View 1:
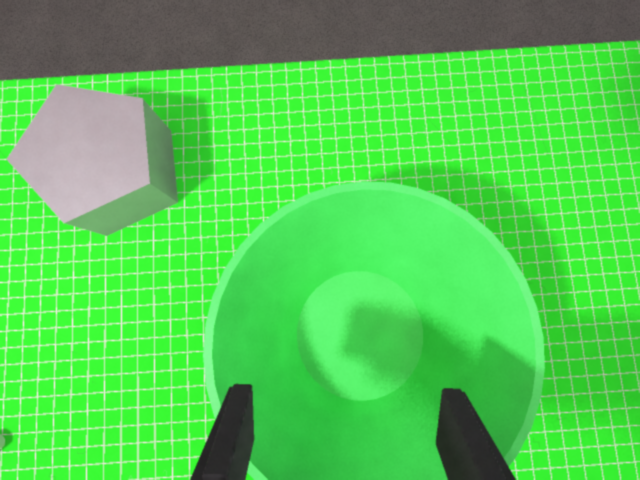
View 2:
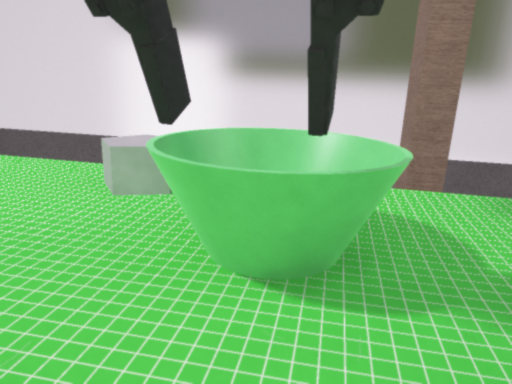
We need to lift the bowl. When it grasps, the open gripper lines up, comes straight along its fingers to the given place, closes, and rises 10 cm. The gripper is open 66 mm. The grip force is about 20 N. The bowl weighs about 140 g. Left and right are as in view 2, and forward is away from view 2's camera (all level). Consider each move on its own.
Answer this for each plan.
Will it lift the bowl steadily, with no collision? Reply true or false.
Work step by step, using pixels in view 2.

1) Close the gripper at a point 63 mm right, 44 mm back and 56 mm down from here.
Open fingertips: (310, 256) and (475, 282)
Their height above the table: 20 mm
Way in: a finger hits the bowl at (288, 174).
Answer: false

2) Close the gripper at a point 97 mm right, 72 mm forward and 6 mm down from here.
Open fingertips: (343, 118) and (447, 125)
Their height above the table: 70 mm
Way in: clear.
Between the pads: nothing. They close 12 mm to the side of it.
Answer: false
